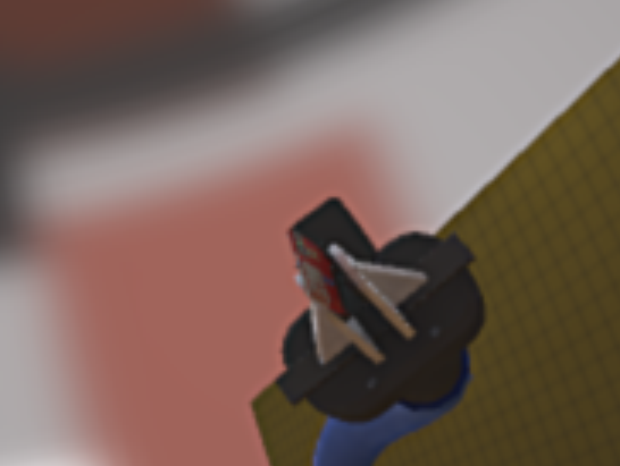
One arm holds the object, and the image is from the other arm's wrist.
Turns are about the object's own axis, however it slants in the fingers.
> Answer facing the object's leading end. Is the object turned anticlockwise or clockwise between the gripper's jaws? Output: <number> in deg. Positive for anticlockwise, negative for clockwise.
-17.7

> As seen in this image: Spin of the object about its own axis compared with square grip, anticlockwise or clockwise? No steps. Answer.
Clockwise

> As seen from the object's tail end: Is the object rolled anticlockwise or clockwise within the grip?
Anticlockwise
